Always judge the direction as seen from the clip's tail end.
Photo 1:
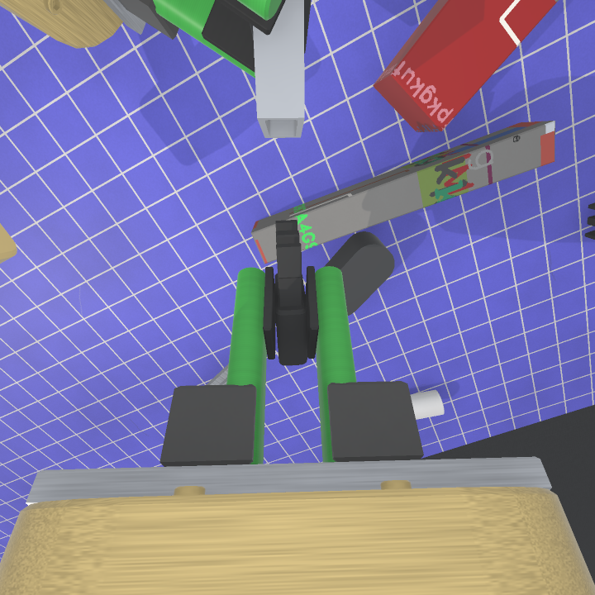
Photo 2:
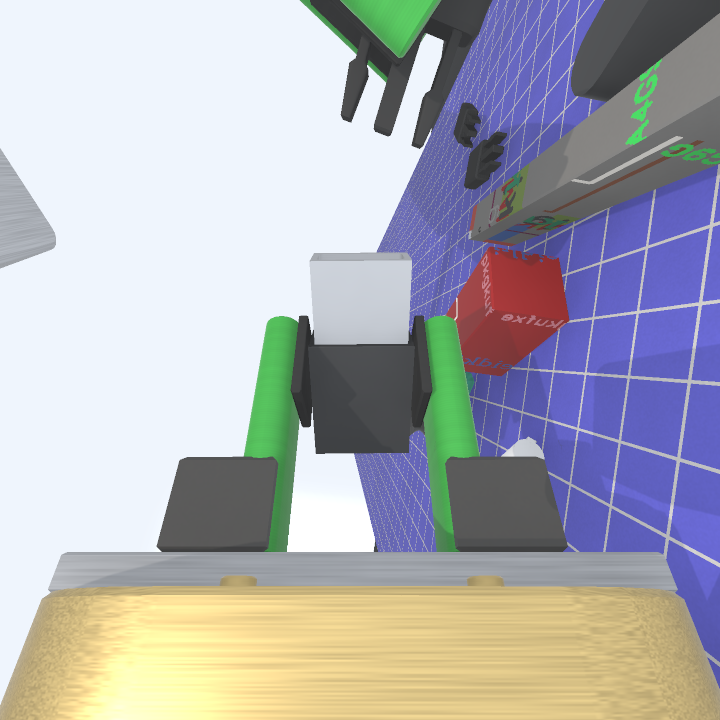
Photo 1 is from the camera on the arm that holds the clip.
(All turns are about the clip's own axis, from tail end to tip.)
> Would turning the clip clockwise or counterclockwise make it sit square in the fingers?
counterclockwise

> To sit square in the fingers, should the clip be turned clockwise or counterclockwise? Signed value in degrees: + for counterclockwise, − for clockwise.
2.2
